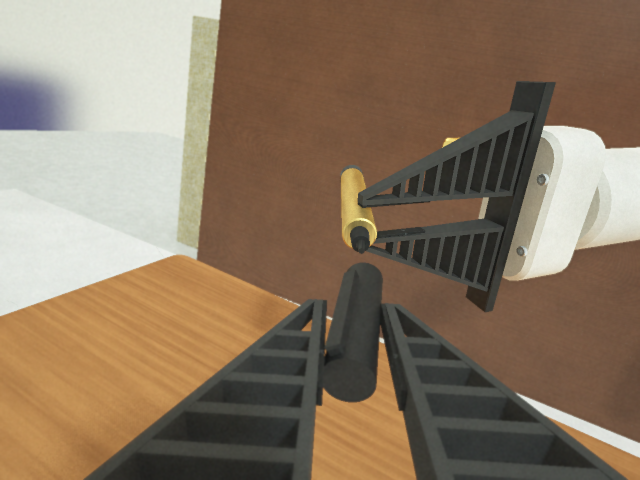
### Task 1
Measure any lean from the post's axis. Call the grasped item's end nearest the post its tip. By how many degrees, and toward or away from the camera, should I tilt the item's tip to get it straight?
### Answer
2 degrees, toward the camera.
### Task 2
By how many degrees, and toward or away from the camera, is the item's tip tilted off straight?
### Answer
2 degrees, away from the camera.
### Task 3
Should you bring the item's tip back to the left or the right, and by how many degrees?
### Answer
The left, 8°
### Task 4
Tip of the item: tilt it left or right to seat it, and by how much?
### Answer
Left by 8°
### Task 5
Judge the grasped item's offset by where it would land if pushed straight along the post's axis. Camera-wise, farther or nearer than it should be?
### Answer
Farther
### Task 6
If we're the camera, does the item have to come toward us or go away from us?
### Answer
toward us
